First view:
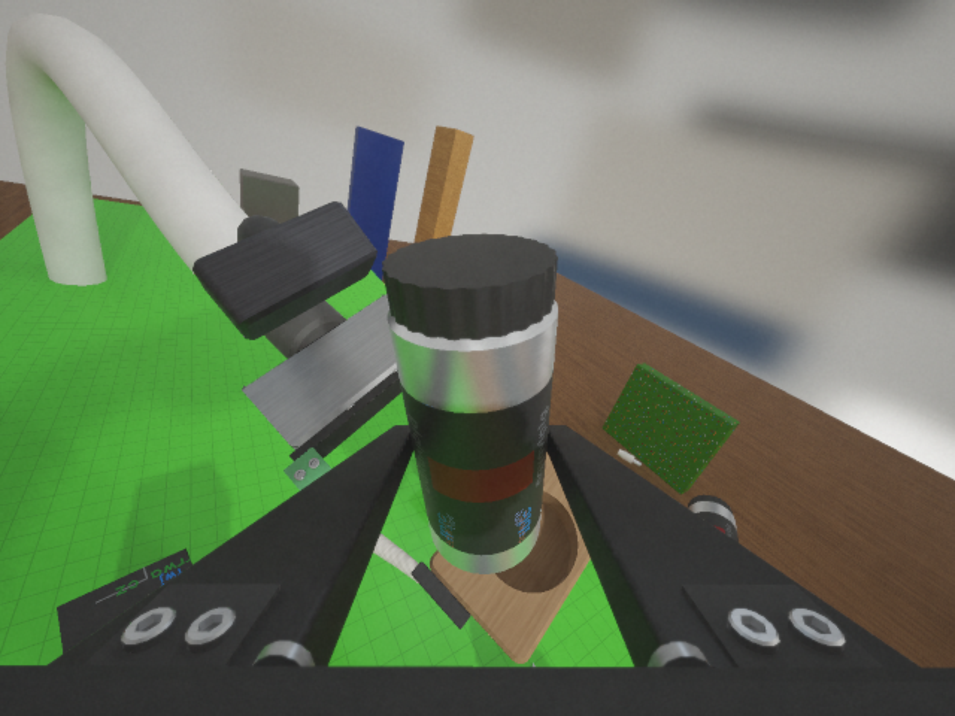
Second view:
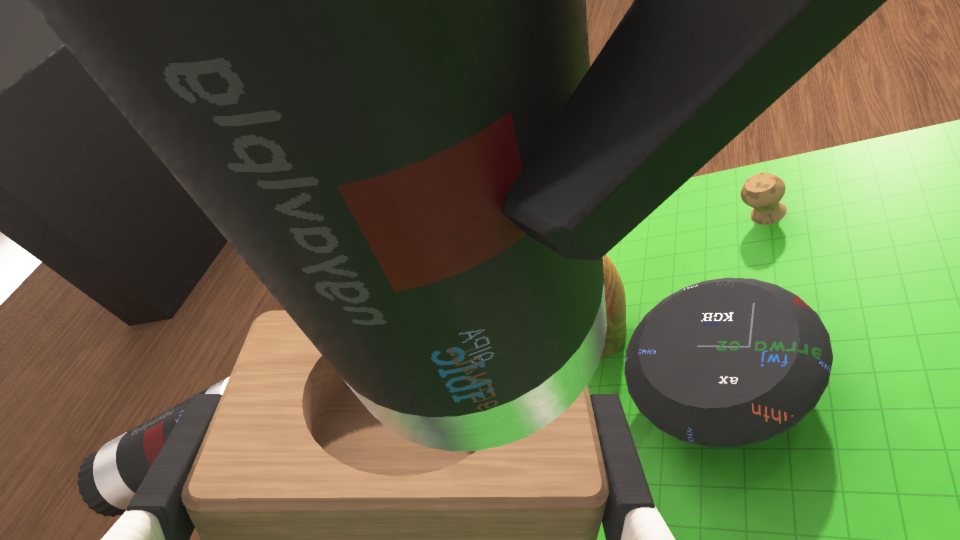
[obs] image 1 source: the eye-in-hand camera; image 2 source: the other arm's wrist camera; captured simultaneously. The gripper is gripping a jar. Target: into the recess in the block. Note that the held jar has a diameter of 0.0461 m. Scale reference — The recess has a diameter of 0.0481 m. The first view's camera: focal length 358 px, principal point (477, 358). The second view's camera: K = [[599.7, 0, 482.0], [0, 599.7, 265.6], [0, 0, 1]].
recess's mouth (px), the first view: (529, 535)
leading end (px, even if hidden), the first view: (484, 519)
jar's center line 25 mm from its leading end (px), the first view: (482, 481)
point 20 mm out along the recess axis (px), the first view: (534, 526)
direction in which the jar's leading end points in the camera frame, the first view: [0.05, 0.84, 0.54]
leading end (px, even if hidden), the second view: (475, 329)
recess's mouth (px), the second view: (407, 386)
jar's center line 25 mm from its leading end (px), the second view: (441, 240)
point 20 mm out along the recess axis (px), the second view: (403, 322)
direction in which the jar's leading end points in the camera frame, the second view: [0.20, 0.60, 0.78]
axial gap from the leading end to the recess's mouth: 34 mm
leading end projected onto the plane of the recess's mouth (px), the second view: (473, 446)
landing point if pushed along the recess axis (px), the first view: (483, 536)
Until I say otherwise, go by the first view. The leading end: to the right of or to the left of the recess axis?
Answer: left
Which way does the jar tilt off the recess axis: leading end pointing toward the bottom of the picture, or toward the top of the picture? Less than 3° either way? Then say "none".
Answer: down
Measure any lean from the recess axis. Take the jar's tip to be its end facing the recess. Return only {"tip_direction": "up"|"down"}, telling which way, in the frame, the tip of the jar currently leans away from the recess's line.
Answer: {"tip_direction": "down"}
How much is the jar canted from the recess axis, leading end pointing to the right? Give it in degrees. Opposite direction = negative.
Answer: 2
